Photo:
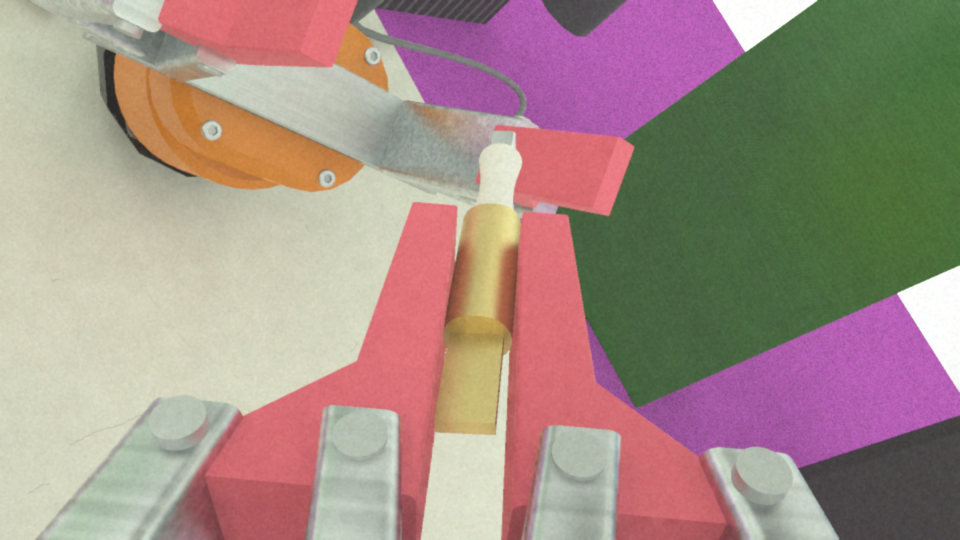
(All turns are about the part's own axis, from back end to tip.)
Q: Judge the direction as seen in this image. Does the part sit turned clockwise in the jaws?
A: No
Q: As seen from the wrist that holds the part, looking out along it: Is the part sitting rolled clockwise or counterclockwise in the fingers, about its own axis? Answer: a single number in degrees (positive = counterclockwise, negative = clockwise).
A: 6
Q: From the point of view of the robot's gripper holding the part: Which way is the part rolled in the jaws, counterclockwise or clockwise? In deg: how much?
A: Counterclockwise, 6 degrees
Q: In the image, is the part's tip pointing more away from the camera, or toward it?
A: Away
